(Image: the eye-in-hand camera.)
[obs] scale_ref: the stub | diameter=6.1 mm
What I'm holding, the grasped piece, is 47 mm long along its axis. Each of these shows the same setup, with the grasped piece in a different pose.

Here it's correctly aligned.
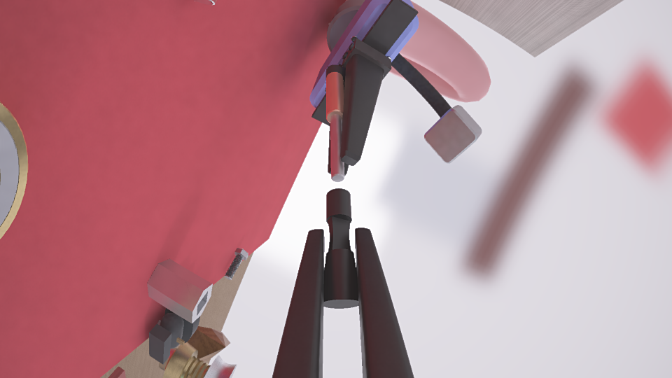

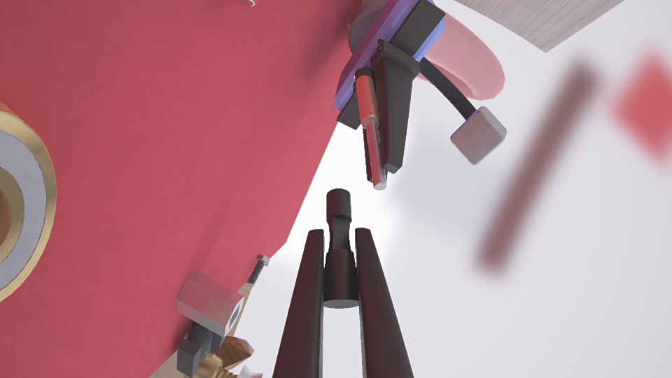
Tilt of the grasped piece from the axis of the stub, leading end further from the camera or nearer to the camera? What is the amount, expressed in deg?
0 degrees
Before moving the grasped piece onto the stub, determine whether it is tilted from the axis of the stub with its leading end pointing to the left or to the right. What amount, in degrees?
0 degrees
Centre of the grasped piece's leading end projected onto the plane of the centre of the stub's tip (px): (338, 189)

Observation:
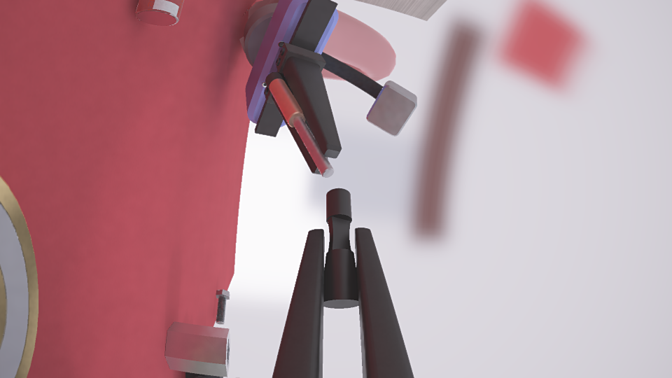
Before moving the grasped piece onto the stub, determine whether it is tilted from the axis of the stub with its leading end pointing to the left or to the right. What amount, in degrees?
Right, 23 degrees
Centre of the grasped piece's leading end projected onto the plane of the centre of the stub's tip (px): (327, 175)

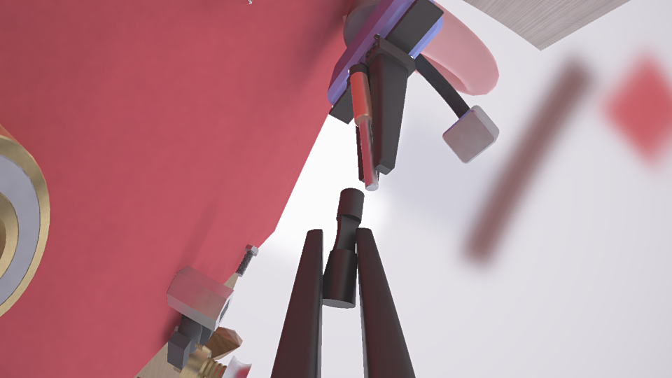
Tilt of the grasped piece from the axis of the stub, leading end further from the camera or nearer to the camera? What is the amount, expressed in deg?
Further, 2 degrees
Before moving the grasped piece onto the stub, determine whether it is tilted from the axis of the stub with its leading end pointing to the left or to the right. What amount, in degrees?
Right, 10 degrees
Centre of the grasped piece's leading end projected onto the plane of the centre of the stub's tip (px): (352, 187)

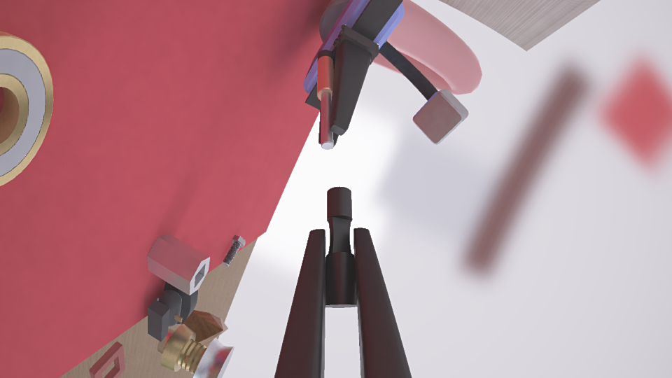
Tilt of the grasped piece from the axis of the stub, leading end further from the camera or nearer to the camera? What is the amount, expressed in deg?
Nearer, 8 degrees
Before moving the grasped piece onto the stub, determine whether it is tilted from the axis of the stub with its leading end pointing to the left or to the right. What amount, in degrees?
Right, 1 degree
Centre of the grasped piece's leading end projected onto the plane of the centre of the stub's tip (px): (336, 144)

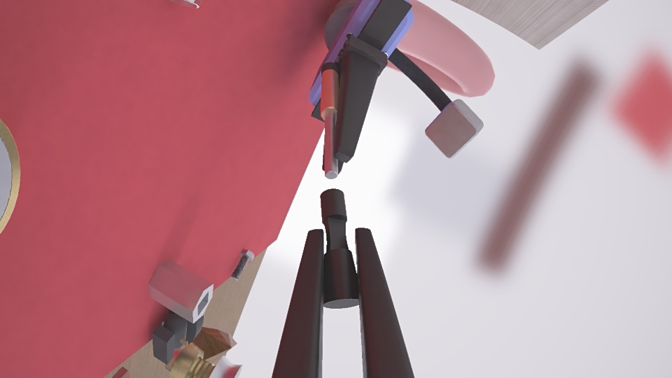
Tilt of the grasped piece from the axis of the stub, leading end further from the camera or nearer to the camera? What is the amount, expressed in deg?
0 degrees
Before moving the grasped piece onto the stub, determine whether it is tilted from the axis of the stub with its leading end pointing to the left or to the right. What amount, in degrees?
Left, 4 degrees
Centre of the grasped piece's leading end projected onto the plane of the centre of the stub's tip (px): (331, 178)

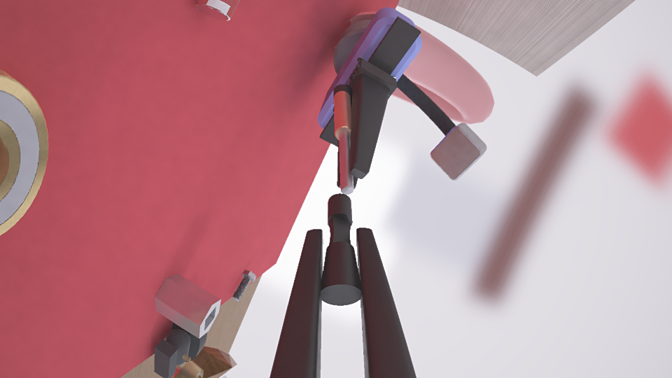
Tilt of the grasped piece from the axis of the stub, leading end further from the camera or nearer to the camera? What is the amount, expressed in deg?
Further, 10 degrees
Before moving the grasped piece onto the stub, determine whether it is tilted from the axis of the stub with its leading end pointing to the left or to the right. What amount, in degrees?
0 degrees
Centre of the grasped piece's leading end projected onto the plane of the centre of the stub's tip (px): (339, 191)

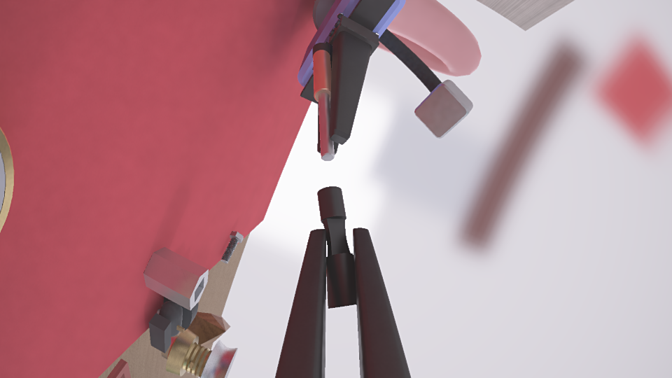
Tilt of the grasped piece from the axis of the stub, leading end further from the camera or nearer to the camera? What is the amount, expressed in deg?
Nearer, 8 degrees
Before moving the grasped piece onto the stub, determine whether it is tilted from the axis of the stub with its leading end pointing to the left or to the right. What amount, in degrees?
Left, 5 degrees
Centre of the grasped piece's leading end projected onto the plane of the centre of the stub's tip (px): (327, 160)
